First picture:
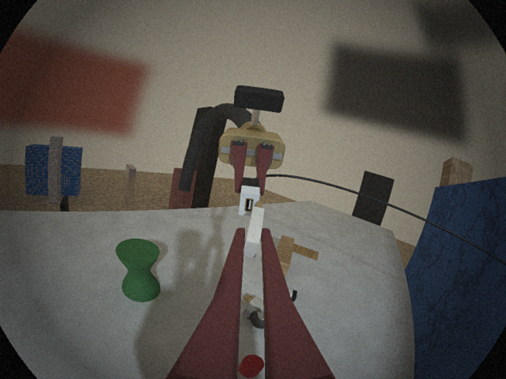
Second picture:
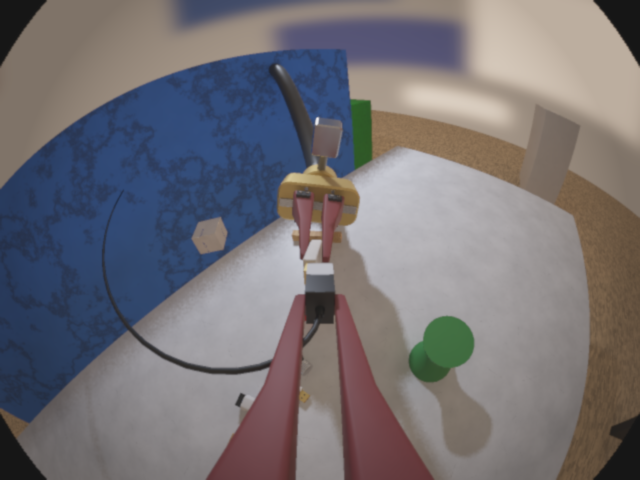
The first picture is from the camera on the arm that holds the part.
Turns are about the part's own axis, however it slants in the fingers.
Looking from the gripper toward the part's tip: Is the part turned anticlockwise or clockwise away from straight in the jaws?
clockwise
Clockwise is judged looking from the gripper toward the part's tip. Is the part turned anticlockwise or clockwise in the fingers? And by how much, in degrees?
clockwise, 9 deg
